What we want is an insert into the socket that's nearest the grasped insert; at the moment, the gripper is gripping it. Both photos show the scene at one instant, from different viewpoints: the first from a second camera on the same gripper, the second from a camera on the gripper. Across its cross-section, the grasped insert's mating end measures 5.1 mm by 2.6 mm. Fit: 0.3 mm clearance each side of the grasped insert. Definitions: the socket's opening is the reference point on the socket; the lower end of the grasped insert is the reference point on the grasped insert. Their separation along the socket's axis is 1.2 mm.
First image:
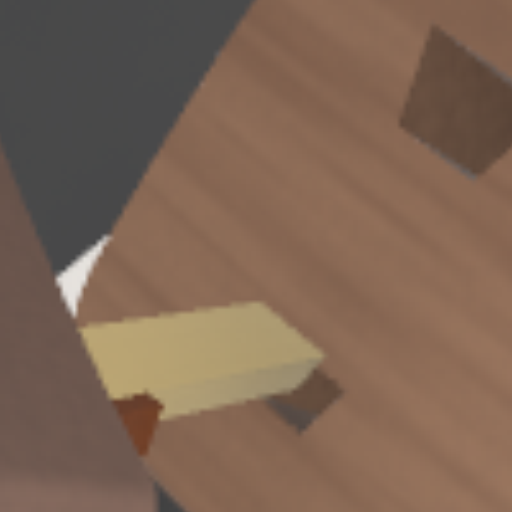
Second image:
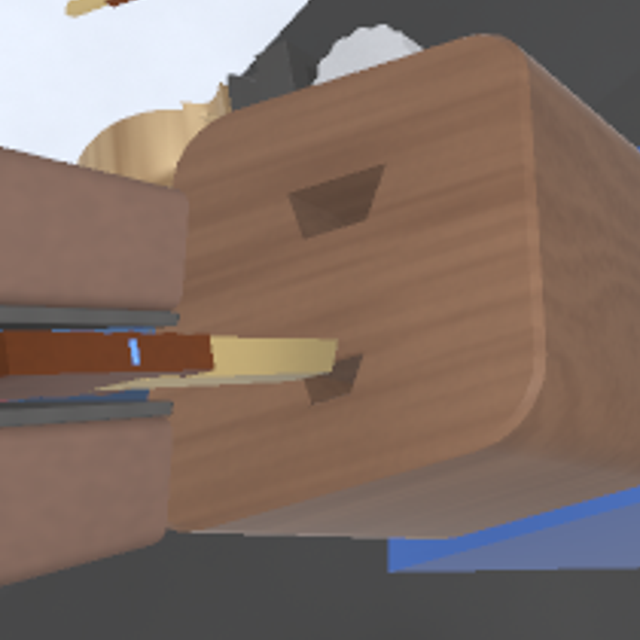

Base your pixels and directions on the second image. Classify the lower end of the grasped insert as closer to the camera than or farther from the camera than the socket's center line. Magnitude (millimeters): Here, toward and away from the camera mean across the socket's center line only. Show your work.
The second image: leading end at [310, 361], socket at [329, 379]
The first image: leading end at [285, 349], socket at [291, 387]
Let g be the gap along the axis, d the offset away from the second image's camera, and s the offset downward in the second image
s ≈ -1.1 mm
In the second image it looks 1.7 mm out along the axis: 0.74 g + 0.67 d + 0.01 s = 1.7
In the first image it looks -1.7 mm across the axis (down is positive): -0.71 d + 0.71 s = -1.7
Solving: g = 1.1 mm, d = 1.3 mm
=> Farther, 1.3 mm

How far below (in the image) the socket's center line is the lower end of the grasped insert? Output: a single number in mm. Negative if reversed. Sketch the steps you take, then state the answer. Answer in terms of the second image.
Leading end at [310, 361], socket at [329, 379]
Gap along the axis ≈ 1.2 mm
Pushed straight in, it lands at [323, 364]
Its miss has a component of 13.4 px up in the image
Scale that way ≈ 12.62 px/mm
Offset = 13.4 / 12.62 = 1.1 mm
=> -1.1

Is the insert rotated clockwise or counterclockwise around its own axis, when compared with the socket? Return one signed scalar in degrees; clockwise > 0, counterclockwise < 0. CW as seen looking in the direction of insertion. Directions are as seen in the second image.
+1

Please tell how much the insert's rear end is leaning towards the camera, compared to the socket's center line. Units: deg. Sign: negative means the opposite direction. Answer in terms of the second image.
+15

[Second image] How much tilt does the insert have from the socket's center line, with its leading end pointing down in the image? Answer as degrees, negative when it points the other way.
-11

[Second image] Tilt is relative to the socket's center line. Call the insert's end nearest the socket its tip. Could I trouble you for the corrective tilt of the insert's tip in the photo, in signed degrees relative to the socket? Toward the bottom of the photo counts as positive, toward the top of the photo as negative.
+11°
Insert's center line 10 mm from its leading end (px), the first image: [159, 373]
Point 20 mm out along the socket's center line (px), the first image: [30, 294]
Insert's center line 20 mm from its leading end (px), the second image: [60, 365]
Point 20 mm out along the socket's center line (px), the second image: [43, 314]
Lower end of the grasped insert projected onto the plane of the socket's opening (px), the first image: [298, 354]

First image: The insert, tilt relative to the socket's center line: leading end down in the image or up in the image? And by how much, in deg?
Up, 18 deg

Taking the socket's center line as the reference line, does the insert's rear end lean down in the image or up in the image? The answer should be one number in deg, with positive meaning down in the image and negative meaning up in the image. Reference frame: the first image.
+18
